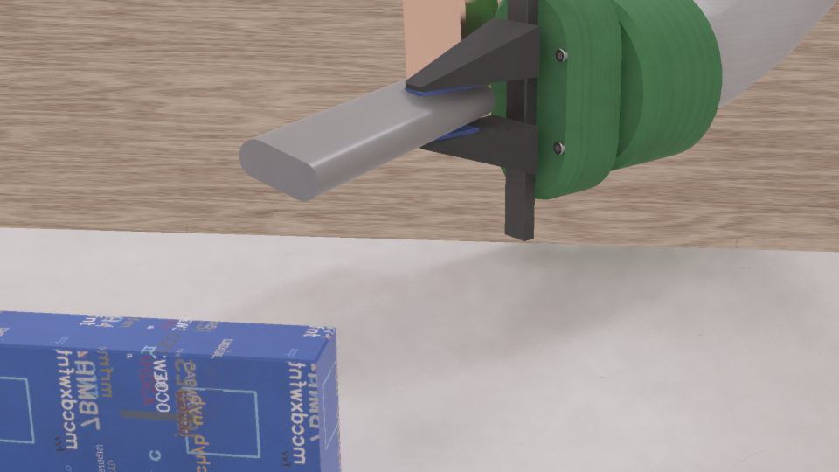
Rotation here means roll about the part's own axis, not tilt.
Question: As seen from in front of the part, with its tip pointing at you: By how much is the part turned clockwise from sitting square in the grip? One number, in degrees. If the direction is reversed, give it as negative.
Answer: 17
